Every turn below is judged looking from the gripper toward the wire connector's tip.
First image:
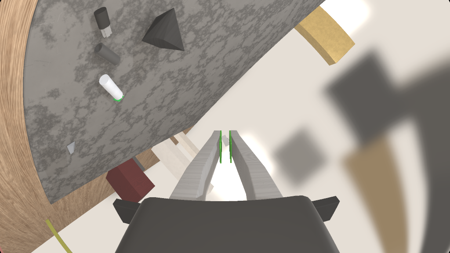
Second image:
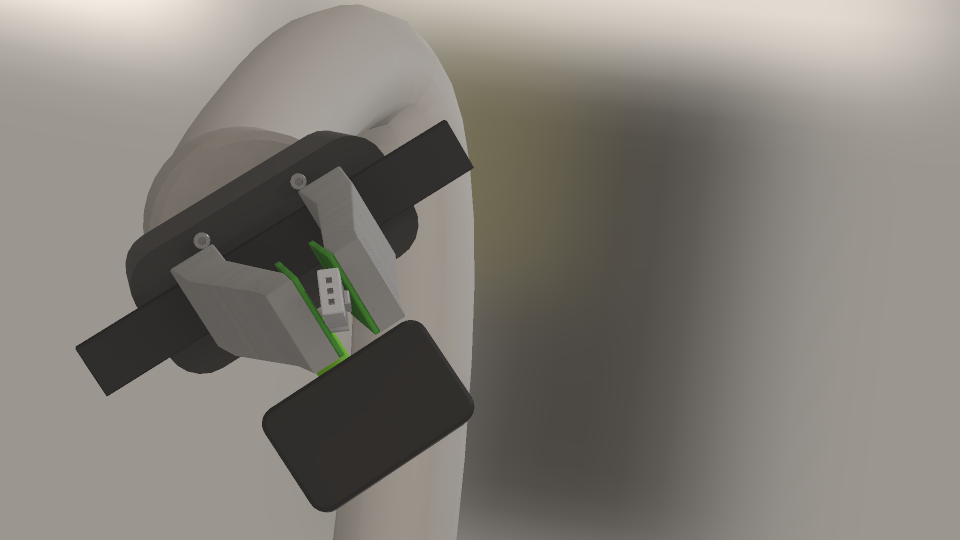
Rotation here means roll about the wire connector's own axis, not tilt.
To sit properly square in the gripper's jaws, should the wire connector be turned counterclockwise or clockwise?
clockwise
